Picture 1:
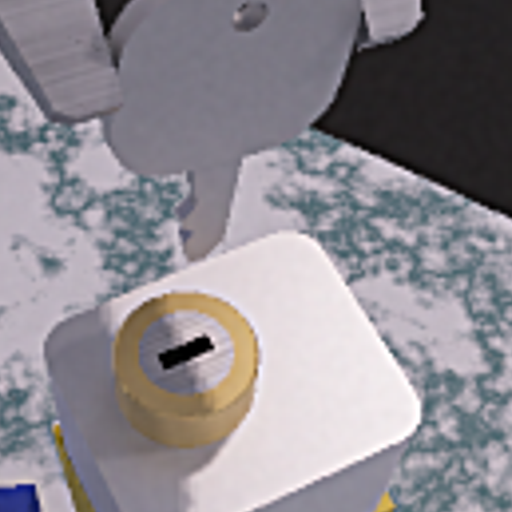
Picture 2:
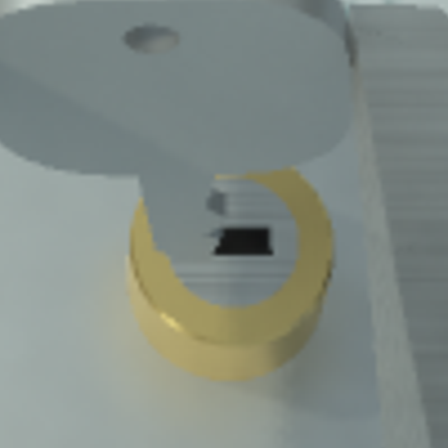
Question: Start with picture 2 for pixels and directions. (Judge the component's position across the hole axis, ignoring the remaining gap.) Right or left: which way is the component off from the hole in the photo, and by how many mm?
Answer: Left, 3.1 mm
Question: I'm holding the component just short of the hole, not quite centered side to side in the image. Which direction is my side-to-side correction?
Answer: Rightward.
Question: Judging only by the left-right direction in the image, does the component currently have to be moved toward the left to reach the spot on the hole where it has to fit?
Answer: No
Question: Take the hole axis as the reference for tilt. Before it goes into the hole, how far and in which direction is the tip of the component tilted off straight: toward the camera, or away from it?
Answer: 2° away from the camera
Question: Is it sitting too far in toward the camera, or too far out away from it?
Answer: Too far in toward the camera
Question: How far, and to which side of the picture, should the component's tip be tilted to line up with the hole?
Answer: 7° to the left
